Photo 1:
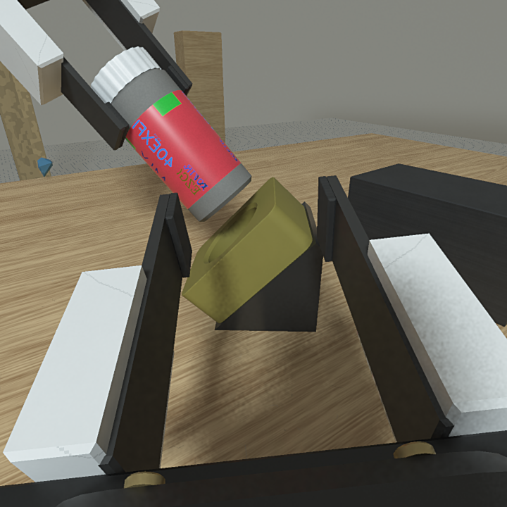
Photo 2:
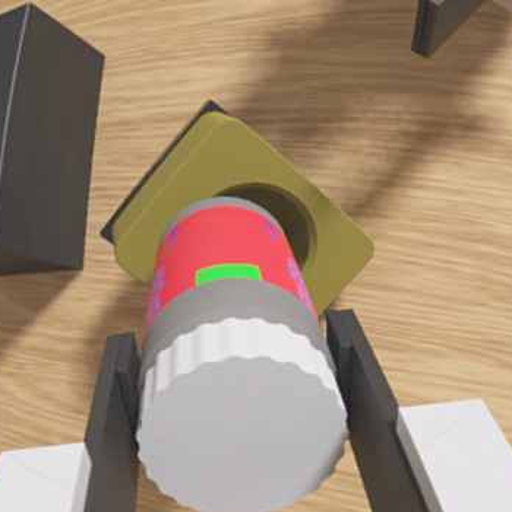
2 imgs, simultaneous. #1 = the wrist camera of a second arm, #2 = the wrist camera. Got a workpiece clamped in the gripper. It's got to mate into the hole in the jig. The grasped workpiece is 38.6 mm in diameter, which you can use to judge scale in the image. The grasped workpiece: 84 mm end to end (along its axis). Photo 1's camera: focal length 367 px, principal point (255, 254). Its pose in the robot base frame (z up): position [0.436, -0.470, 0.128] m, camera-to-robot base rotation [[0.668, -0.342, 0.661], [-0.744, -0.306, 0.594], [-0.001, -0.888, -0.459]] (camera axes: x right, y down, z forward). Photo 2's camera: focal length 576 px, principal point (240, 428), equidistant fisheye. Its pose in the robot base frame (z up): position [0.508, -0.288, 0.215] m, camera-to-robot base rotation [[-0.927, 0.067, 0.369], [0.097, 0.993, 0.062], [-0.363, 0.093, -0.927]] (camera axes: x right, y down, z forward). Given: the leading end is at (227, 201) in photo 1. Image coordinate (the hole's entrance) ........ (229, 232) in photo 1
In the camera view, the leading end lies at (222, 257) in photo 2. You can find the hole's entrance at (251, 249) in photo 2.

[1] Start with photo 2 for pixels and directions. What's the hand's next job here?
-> Tilt the workpiece's back end 9 deg right and 3 deg toward the top of the picture, pivoting on its leading end. Shift the workpiece 12 mm right and 3 mm toward the bottom of the picture. Then slide it straight in.
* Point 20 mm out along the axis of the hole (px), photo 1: (202, 208)
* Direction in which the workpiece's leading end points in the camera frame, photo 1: [0.64, 0.74, 0.20]
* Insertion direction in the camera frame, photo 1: [0.72, 0.63, 0.30]
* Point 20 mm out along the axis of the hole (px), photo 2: (269, 271)
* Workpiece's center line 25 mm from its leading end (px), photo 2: (226, 293)
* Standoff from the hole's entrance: 12 mm
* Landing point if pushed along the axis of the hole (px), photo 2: (214, 244)
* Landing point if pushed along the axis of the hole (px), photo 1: (243, 215)
